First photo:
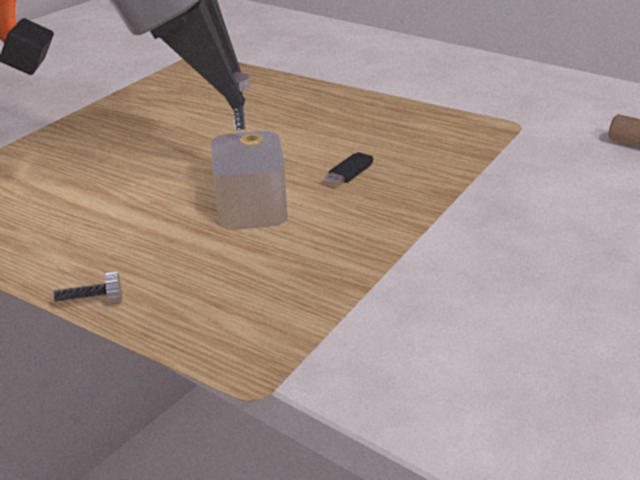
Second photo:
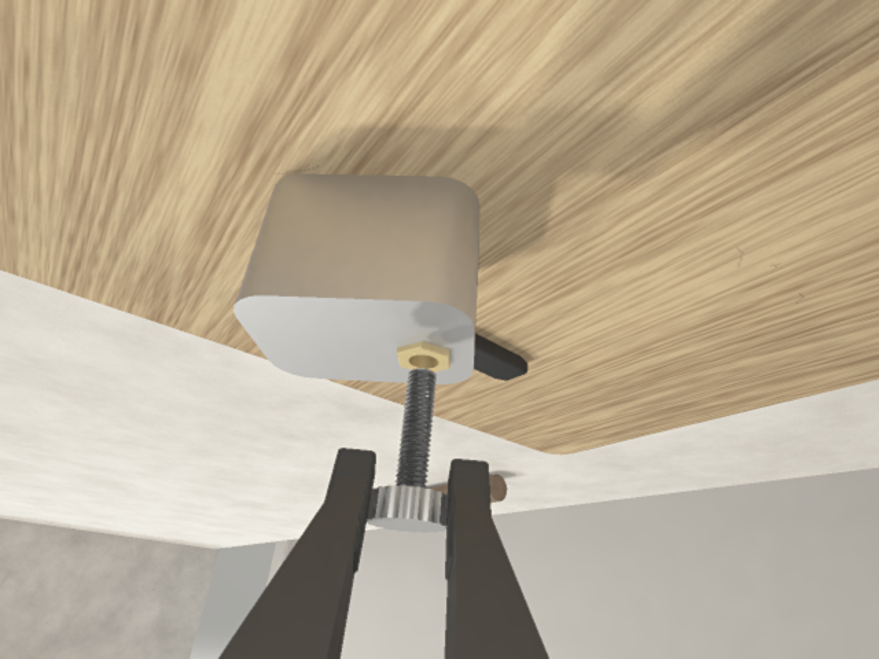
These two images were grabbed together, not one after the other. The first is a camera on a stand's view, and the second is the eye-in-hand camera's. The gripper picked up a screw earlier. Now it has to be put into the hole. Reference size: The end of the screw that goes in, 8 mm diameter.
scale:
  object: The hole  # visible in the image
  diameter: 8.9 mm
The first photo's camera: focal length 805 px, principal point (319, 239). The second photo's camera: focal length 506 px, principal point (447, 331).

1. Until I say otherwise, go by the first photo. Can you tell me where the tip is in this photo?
(240, 128)
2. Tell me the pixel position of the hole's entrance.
(251, 138)
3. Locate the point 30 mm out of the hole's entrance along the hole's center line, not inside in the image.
(248, 99)
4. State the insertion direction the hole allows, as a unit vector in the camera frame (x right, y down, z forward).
[0.03, 0.84, 0.55]
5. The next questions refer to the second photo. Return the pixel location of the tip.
(422, 373)
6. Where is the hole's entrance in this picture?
(423, 361)
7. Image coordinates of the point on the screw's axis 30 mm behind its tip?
(410, 486)
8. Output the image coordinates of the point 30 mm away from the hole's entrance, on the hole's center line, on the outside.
(412, 464)
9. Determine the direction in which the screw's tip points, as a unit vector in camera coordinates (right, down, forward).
[0.07, -0.86, 0.50]
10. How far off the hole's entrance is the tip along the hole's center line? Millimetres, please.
7 mm
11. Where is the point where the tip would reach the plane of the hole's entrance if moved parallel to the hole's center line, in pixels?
(425, 350)
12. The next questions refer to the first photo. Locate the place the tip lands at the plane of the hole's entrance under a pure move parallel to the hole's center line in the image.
(241, 138)
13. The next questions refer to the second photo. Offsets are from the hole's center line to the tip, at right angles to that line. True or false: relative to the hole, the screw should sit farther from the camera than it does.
True
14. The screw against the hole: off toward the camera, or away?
toward the camera
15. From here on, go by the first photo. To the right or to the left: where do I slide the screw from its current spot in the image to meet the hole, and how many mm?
To the right, 7 mm
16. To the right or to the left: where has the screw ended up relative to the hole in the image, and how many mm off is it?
To the left, 7 mm
